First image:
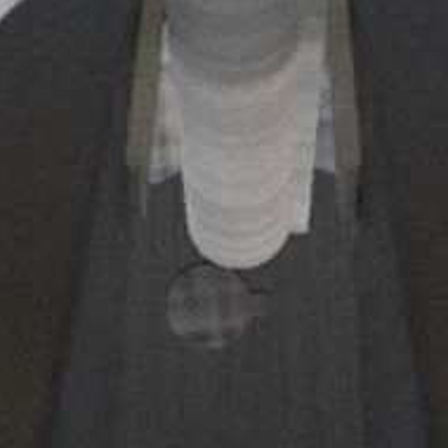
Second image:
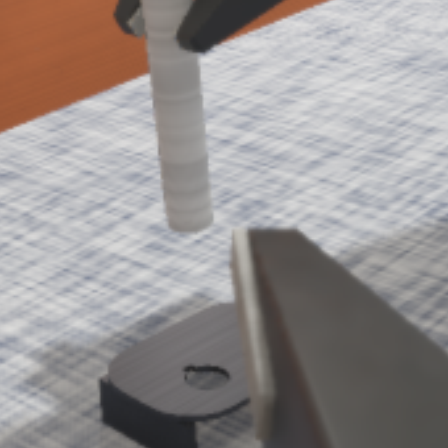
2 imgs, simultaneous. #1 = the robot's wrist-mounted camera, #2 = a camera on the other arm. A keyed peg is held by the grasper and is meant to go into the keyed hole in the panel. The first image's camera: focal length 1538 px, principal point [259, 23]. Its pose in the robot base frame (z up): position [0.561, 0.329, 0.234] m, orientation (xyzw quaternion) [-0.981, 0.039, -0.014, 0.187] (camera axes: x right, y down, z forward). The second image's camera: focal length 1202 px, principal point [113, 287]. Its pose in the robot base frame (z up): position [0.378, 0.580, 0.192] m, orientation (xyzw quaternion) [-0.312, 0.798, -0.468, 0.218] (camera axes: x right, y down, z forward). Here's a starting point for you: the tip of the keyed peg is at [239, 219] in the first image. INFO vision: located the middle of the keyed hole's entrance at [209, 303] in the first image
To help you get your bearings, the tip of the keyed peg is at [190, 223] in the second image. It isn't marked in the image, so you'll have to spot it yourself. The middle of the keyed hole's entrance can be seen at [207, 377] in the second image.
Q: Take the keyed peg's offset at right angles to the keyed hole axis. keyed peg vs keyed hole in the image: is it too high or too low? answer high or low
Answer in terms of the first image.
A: high
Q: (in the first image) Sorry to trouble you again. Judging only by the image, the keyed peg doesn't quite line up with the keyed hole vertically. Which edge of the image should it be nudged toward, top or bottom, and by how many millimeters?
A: Bottom, 0.7 mm
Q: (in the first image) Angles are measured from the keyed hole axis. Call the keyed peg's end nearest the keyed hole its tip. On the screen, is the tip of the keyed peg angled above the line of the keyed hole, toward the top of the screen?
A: No
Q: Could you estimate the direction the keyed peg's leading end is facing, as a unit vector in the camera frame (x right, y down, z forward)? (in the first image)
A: [0.00, 0.46, 0.89]
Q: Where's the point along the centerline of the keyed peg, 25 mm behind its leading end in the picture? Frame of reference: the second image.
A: [181, 134]
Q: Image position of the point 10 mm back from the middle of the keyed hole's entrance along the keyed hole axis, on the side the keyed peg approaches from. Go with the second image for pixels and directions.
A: [206, 345]
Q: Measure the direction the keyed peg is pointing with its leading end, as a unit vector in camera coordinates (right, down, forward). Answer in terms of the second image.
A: [0.12, 0.84, 0.53]
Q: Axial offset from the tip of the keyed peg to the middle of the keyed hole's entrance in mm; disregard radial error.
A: 45.1 mm
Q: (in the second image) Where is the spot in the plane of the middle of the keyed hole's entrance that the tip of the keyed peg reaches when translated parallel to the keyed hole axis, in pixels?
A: [194, 372]
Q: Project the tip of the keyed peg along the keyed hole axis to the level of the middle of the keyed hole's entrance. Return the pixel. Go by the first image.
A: [238, 299]
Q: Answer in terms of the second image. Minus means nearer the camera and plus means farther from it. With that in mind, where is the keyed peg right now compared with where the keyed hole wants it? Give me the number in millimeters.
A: +2.6 mm
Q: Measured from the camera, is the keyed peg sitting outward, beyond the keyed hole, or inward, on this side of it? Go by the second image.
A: Outward
